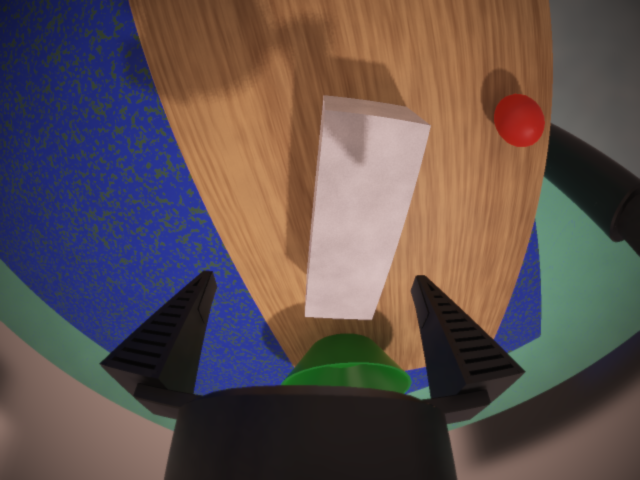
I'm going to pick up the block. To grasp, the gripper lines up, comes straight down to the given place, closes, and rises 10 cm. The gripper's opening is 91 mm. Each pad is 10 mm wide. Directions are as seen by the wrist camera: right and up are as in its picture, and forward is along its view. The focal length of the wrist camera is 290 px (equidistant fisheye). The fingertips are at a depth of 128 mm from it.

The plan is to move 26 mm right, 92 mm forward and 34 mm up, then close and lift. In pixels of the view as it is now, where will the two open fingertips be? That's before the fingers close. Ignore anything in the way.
[291, 218] and [408, 221]

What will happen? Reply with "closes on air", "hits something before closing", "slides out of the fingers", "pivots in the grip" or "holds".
holds

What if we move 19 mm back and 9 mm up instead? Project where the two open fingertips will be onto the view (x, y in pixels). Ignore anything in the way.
[198, 261] and [427, 266]

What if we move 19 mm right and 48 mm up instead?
[254, 174] and [448, 182]
